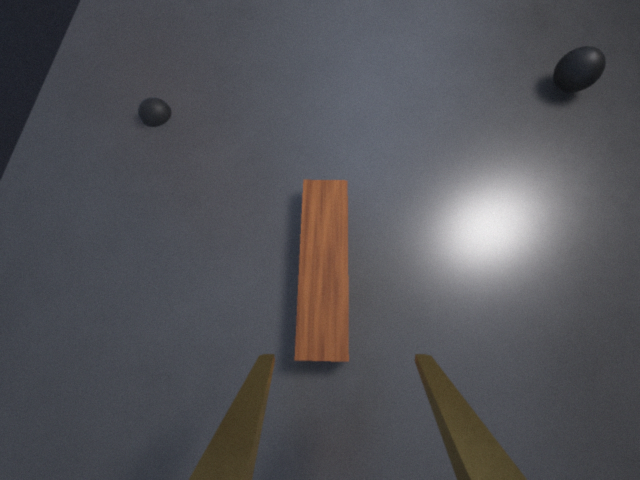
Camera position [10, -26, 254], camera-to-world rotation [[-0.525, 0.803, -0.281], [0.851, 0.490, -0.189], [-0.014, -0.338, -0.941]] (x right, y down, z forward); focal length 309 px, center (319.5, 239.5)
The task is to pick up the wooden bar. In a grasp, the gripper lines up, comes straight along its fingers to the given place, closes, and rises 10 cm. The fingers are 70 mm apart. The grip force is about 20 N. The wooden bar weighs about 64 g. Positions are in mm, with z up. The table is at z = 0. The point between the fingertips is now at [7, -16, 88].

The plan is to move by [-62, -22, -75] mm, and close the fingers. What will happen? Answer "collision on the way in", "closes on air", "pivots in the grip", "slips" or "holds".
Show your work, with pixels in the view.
Open fingertips: [310, 269] and [398, 269]
Their height above the table: 14 mm
Way in: a finger hits the wooden bar at [309, 275].
Answer: collision on the way in
